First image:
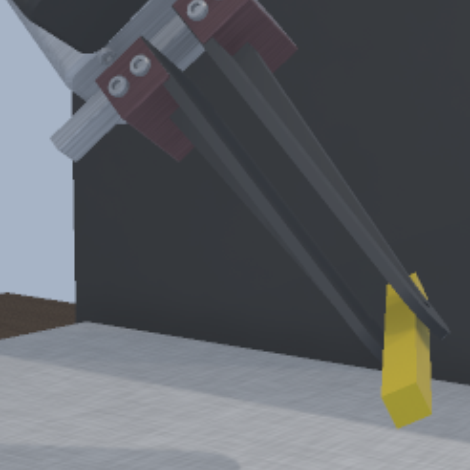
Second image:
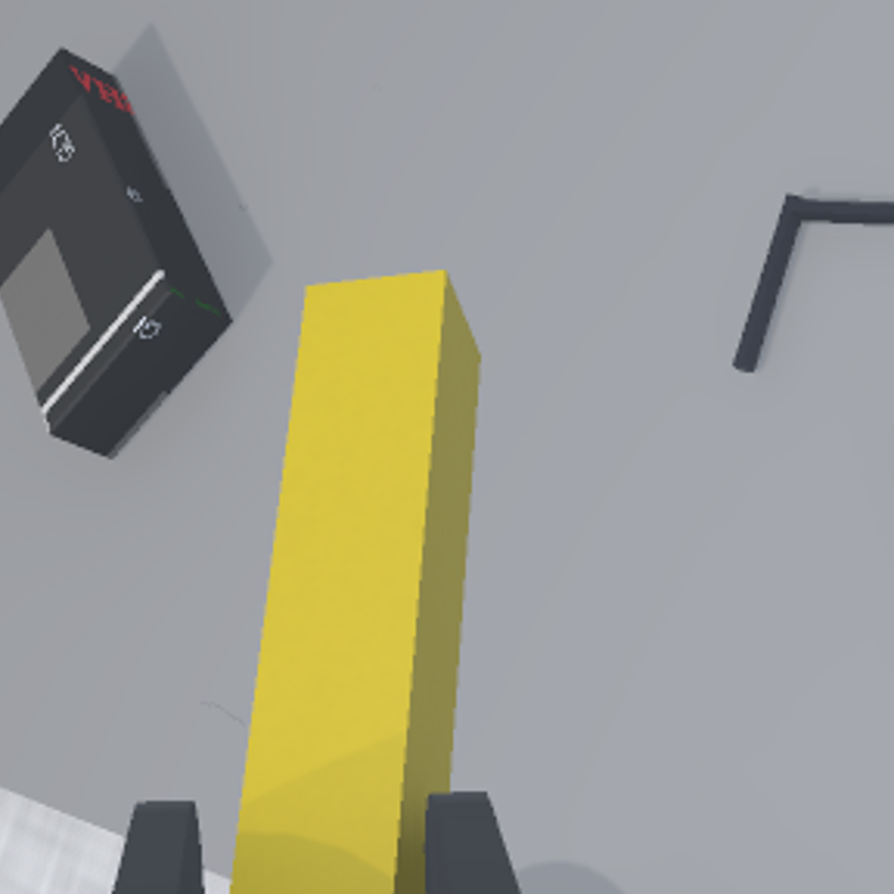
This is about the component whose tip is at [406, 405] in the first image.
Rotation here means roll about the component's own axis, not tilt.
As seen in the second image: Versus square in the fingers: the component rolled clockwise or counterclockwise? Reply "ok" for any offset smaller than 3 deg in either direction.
Counterclockwise
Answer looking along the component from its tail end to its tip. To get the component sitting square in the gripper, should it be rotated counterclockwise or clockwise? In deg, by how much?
Clockwise, 17 deg
